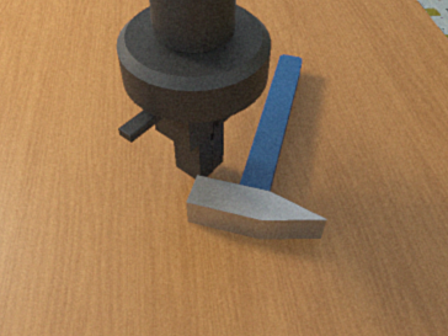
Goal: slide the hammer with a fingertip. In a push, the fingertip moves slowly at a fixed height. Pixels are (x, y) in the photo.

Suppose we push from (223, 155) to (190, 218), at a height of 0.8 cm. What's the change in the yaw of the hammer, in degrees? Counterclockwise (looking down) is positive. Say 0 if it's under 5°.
40
